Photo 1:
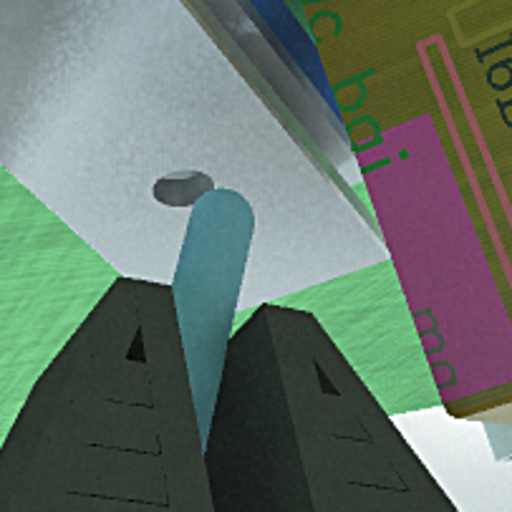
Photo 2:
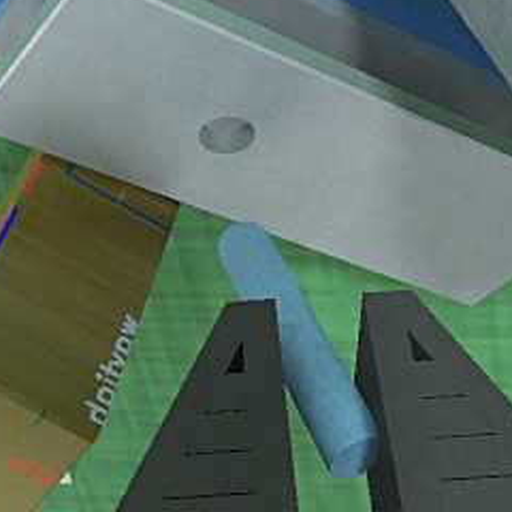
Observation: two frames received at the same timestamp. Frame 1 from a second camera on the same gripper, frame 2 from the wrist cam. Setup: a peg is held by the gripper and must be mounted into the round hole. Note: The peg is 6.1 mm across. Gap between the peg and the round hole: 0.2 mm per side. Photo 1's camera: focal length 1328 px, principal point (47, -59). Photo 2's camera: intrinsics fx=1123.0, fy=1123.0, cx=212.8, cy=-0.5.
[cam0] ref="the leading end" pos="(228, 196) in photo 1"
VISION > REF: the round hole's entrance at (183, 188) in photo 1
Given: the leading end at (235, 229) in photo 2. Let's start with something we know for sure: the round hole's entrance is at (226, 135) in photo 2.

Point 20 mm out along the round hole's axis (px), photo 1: (209, 366)
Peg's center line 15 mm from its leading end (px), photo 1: (196, 328)
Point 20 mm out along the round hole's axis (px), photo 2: (238, 289)
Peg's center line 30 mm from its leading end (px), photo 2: (357, 456)
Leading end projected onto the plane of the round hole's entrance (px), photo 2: (231, 181)
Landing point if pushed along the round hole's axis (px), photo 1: (218, 140)

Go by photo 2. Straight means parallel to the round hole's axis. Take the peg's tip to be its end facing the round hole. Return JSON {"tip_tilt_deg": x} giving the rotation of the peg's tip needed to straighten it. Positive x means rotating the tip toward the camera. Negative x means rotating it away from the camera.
{"tip_tilt_deg": 5}

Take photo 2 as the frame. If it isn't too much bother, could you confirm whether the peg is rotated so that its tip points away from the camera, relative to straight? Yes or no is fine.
Yes

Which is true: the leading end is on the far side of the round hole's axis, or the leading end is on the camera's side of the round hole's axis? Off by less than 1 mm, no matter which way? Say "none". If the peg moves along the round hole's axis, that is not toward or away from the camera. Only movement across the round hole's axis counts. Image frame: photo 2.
Far side

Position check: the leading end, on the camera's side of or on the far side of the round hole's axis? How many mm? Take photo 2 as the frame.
Far side, 8 mm

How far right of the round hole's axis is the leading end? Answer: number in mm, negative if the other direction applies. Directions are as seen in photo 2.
0

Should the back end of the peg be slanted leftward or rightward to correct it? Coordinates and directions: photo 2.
It should be slanted leftward.

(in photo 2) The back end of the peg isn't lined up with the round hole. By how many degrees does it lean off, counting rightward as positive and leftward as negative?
+19°
